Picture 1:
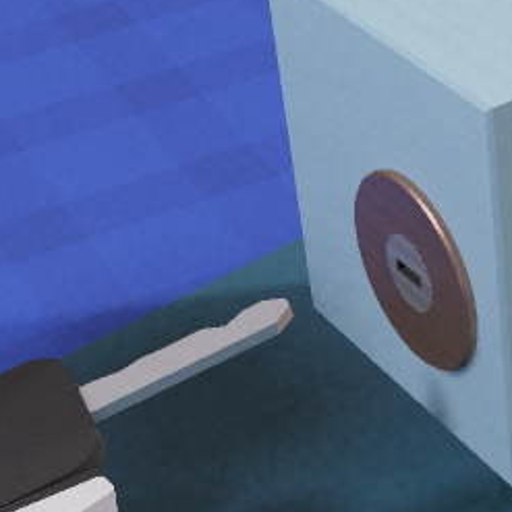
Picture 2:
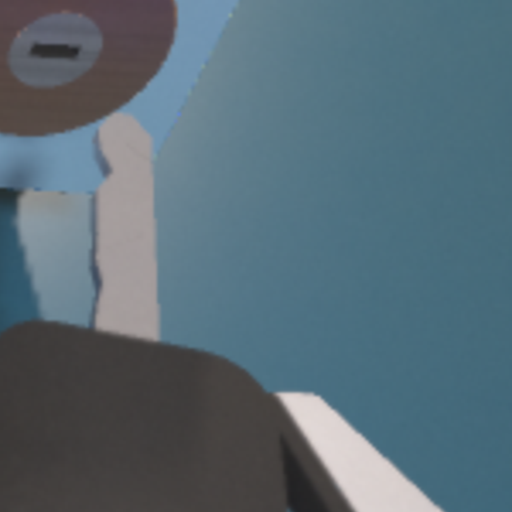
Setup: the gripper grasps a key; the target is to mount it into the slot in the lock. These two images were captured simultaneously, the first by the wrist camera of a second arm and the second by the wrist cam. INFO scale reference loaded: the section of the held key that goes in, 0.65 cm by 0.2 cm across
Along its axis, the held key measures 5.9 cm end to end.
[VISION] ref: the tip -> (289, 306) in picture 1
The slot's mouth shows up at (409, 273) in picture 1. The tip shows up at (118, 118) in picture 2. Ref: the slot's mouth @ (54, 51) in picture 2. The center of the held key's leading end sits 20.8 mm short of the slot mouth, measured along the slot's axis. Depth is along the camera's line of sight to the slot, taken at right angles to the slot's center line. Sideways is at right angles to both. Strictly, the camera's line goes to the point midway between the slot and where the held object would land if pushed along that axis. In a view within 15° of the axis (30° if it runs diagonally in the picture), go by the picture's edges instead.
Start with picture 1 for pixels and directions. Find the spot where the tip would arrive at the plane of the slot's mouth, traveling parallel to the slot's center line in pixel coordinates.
(413, 253)
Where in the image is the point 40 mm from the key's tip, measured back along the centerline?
(28, 433)
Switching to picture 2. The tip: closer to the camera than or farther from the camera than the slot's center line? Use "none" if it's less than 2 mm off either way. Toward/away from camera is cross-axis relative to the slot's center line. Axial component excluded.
closer
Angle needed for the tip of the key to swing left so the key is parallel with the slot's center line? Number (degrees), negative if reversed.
14.7
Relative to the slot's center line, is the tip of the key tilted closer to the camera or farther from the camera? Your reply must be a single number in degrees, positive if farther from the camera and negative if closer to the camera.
-3.6
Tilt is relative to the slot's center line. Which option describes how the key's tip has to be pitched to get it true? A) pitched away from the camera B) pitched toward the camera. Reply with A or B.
A
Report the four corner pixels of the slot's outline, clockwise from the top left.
(32, 42), (81, 45), (75, 59), (28, 56)
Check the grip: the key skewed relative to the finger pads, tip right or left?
right
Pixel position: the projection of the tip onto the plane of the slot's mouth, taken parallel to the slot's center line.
(77, 24)
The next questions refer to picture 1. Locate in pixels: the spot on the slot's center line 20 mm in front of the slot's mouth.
(292, 324)
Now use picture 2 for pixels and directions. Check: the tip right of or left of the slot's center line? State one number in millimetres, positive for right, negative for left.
4
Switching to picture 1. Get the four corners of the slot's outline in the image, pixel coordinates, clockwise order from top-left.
(396, 257), (420, 277), (422, 289), (397, 269)
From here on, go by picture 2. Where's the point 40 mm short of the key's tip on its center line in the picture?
(123, 418)
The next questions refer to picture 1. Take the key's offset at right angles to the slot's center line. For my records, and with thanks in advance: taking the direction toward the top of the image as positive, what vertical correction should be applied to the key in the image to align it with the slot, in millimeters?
-2 mm
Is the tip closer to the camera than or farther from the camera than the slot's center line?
closer
